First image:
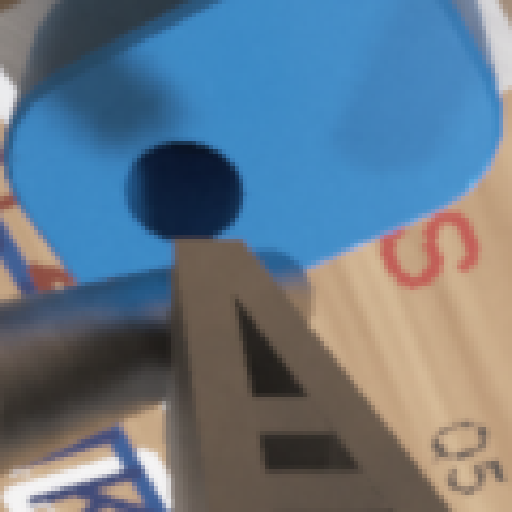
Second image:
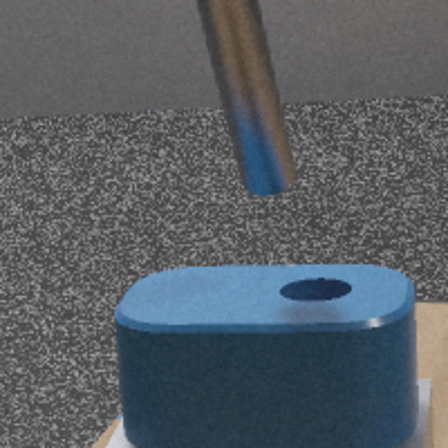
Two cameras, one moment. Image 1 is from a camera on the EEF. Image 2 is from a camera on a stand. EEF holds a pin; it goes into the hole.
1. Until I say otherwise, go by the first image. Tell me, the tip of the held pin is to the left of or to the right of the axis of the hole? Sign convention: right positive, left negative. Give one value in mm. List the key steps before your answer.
Tip at (263, 300), hole at (184, 192)
Gap along the axis ≈ 18.1 mm
Pushed straight in, it lands at (267, 192)
Its miss has a component of 83.5 px right
Scale that way ≈ 10.42 px/mm
Offset = 83.5 / 10.42 = 8.0 mm
=> 8.0

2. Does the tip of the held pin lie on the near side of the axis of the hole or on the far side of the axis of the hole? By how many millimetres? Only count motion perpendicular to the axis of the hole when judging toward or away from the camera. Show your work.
The first image: tip at (263, 300), hole at (184, 192)
The second image: tip at (268, 174), hole at (315, 289)
Let g be the gap along the axis, d the offset away from the first image's camera, and s the offset to the right in the first image
s ≈ 8.0 mm
In the first image it looks 8.4 mm out along the axis: 0.52 g + 0.85 d - 0.04 s = 8.4
In the second image it looks 18.7 mm out along the axis: 0.95 g + 0.24 d + 0.21 s = 18.7
Solving: g = 18.1 mm, d = -0.8 mm
=> 0.8 mm to the near side

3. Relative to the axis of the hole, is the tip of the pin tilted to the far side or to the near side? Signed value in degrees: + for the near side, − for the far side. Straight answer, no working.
-29
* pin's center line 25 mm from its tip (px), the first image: (178, 328)
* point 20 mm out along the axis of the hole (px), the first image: (169, 312)
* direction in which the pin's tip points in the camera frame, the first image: [0.37, -0.14, 0.92]
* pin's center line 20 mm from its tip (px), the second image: (247, 84)
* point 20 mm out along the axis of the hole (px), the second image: (309, 167)
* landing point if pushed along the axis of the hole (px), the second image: (274, 282)

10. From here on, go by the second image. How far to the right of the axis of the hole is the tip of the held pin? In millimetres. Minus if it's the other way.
-6.5

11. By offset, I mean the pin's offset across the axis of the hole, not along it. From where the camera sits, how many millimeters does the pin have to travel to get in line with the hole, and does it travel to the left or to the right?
6.5 mm, to the right
